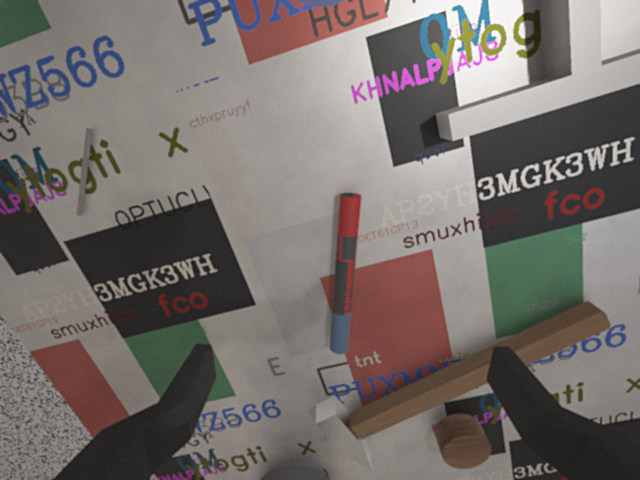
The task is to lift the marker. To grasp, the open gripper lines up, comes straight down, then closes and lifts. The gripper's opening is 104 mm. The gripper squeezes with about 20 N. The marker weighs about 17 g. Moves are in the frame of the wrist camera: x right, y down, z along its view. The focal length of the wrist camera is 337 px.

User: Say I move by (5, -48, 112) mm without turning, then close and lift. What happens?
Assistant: The fingers miss it, and close on air.
